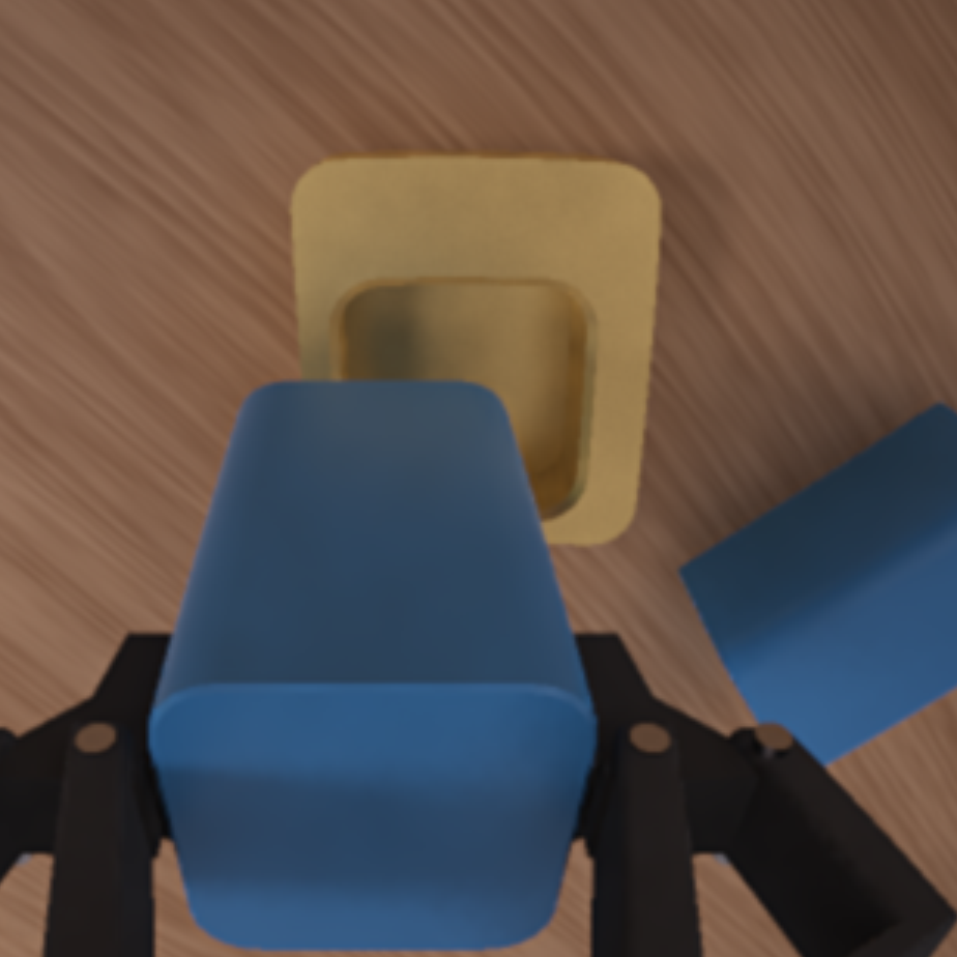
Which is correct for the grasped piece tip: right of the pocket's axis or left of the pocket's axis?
left

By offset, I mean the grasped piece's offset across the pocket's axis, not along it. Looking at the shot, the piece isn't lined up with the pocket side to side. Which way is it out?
Left

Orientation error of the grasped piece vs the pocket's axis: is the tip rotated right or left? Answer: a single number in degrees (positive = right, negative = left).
-1

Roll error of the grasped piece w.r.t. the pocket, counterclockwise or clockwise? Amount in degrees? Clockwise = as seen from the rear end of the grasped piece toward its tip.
2° clockwise

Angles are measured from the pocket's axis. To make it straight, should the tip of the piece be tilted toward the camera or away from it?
The tip should be tilted 4° away from the camera.

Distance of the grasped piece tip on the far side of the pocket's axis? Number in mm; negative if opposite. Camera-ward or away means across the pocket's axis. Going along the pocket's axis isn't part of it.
9.9
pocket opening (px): [463, 405]
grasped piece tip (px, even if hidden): [372, 499]
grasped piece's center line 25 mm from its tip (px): [372, 577]
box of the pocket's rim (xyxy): [336, 288, 591, 515]
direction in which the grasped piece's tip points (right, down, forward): [0.00, -0.63, 0.77]
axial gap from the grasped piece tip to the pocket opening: 20.7 mm
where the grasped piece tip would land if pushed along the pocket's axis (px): [375, 455]
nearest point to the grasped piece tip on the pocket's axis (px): [471, 443]
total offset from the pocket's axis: 20.4 mm
